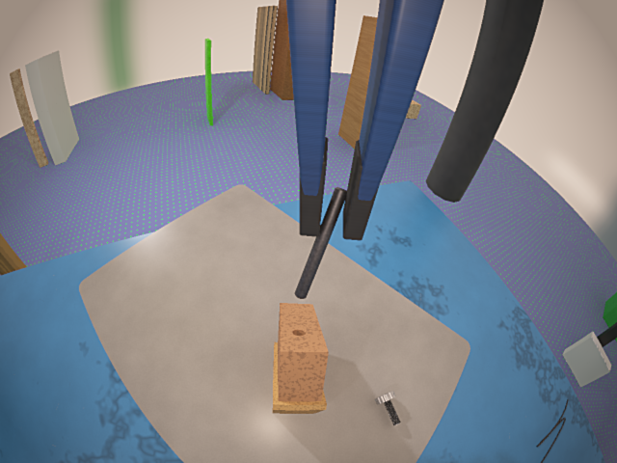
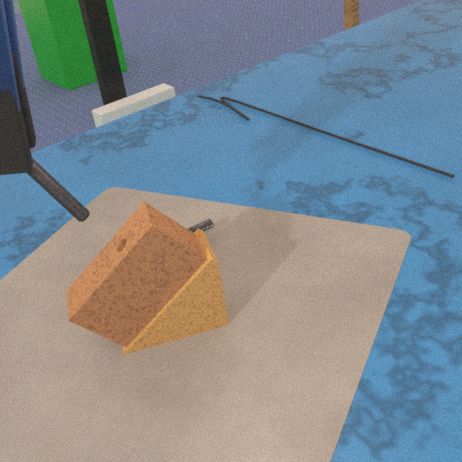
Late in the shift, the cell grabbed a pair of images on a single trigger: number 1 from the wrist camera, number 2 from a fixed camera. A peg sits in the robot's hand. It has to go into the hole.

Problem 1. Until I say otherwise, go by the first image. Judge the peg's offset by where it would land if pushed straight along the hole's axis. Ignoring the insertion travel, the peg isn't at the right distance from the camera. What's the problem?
It's too close to the camera.
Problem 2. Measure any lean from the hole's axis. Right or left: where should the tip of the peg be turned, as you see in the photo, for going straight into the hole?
right
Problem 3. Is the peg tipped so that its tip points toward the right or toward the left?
Its tip points toward the left.
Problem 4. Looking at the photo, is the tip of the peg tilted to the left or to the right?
To the left.
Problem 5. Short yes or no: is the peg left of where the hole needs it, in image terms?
Yes
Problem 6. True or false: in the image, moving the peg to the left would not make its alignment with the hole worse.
False
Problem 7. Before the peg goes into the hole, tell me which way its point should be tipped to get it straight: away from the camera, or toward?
Toward
